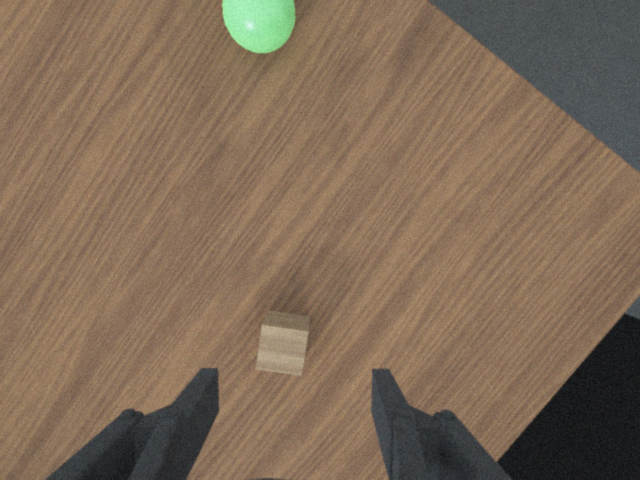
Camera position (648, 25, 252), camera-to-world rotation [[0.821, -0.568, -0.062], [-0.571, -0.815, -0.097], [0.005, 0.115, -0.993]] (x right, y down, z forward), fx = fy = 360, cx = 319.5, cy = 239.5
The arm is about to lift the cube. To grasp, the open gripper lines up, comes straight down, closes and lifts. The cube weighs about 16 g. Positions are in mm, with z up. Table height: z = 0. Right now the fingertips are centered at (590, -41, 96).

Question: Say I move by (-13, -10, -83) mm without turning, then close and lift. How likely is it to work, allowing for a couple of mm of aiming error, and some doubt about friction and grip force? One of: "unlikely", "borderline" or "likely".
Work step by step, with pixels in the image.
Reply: Open fingertips: (244, 348) and (345, 348)
Their height above the table: 13 mm
Way in: clear.
The fingers overlap it by 17 mm from their tips.
Width at the pads: 30 mm
Once gripped, the pads press on it head-on.
Weight: about 16 g
Center of mass: (284, 341), 8 mm horizontally from the middle of where it's gripped
The pads can hold that.
Answer: likely

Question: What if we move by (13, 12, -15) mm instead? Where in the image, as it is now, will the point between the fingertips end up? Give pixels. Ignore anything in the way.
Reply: (304, 340)

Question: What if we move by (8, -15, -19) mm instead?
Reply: (327, 385)

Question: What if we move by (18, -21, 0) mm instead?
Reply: (354, 405)

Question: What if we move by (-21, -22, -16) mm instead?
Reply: (289, 429)

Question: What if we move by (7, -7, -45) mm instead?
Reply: (316, 351)

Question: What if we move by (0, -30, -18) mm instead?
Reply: (331, 416)

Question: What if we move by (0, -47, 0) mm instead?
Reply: (352, 467)

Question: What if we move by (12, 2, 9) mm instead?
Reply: (314, 384)
